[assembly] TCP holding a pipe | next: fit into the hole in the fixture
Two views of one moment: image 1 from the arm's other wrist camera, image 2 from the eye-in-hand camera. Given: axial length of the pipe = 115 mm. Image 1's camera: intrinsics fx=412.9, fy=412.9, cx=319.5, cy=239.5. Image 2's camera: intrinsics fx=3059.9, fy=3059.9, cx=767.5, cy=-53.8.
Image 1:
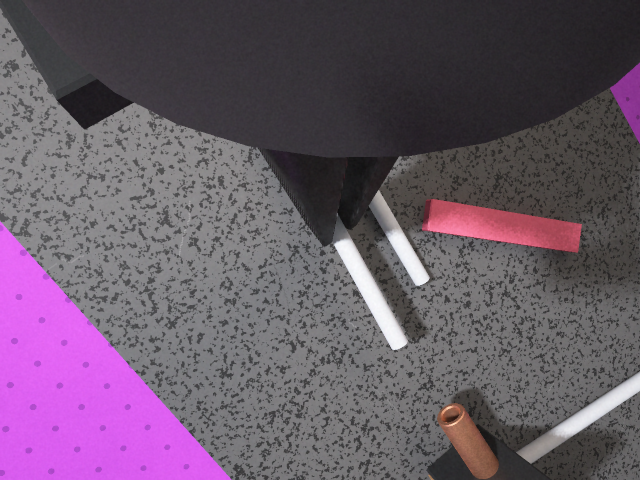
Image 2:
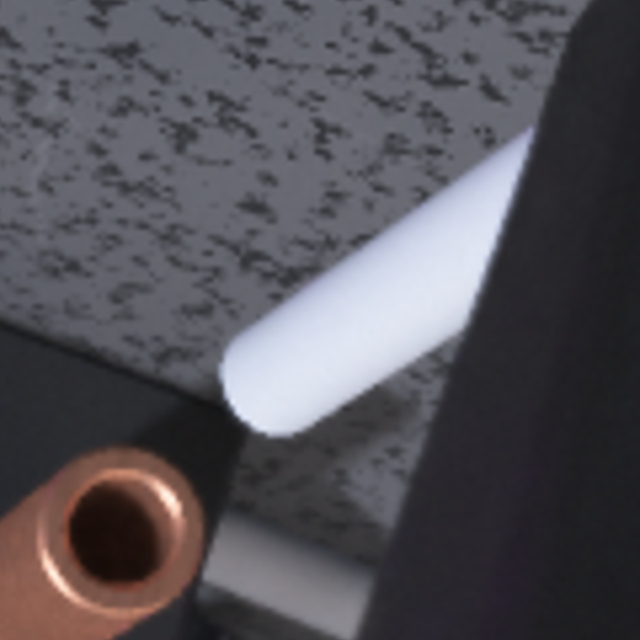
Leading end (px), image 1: (399, 344)
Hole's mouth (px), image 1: (450, 413)
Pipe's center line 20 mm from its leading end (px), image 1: (375, 300)
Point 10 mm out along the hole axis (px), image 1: (437, 395)
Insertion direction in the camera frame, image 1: [0.55, 0.82, 0.16]
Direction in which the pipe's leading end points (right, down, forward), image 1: [0.49, 0.87, 0.06]
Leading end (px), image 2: (275, 378)
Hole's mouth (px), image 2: (123, 529)
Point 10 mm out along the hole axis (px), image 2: (164, 500)
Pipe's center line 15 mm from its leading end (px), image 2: (388, 303)
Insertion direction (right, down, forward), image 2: [-0.45, 0.35, 0.82]
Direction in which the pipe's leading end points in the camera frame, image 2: [-0.55, 0.39, 0.74]
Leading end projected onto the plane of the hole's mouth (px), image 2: (112, 501)
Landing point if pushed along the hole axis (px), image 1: (445, 414)
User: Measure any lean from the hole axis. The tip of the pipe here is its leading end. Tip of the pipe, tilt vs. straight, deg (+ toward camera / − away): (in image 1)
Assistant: 6°
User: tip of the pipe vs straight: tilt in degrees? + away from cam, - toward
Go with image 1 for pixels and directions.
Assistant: -6°
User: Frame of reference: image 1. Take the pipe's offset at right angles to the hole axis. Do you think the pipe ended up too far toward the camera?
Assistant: No
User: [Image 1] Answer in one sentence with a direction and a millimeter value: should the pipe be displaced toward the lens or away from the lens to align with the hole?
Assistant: It should be displaced 1.2 mm toward the lens.
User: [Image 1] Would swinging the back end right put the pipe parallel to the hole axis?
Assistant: No
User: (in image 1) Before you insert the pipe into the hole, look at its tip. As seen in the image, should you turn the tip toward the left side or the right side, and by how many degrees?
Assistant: The right side, 4 degrees
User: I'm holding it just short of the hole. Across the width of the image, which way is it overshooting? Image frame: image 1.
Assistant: To the left.
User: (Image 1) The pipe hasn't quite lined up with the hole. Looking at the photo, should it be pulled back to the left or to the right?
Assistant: It should be pulled back to the right.
